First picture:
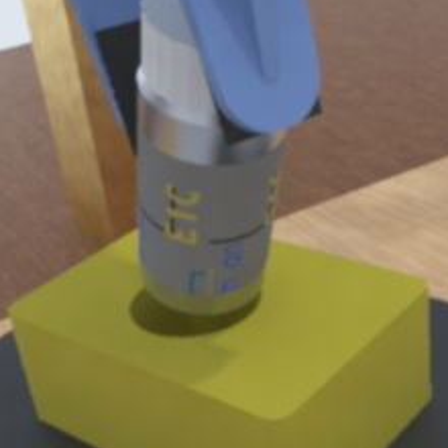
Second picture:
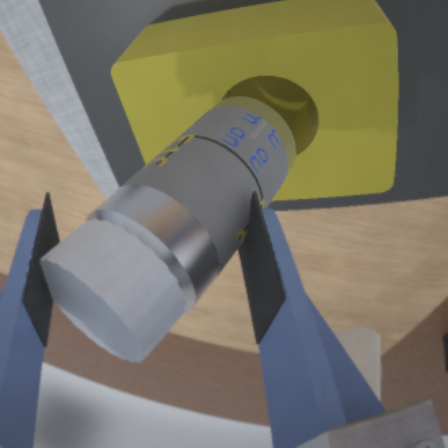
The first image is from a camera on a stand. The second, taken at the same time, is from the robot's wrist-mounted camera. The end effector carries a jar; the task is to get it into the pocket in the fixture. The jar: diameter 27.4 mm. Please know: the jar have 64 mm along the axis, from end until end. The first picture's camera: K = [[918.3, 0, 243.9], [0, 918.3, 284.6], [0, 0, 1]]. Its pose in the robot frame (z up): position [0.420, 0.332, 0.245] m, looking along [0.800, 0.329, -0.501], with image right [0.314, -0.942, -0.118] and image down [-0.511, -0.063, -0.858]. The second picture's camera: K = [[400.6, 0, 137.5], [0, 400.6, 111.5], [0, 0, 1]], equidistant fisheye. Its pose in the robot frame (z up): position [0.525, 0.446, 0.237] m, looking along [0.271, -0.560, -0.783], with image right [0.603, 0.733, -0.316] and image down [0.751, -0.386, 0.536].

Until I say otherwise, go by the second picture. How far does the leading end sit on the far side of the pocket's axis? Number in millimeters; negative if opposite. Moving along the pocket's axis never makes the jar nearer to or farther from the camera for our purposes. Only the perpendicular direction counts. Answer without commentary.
0.6

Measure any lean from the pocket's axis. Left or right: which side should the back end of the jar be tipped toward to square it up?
Right

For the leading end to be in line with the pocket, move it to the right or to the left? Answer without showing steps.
Right

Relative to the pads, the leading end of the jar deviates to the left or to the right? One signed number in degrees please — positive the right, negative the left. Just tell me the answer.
39
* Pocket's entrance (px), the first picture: [195, 300]
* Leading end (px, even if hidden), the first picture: [202, 273]
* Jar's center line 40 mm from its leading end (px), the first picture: [212, 124]
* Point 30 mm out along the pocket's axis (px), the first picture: [174, 177]
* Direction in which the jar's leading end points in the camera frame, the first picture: [-0.08, 0.68, 0.73]
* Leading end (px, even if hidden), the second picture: [251, 139]
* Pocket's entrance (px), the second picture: [267, 121]
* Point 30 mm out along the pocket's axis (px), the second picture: [259, 195]
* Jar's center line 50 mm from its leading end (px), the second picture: [135, 265]
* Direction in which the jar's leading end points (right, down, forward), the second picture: [0.63, -0.45, 0.64]
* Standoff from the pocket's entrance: 8.2 mm
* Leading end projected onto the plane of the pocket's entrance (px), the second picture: [254, 122]
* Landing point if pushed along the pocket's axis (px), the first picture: [207, 305]

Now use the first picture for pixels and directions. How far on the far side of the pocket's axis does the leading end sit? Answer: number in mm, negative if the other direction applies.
-3.0
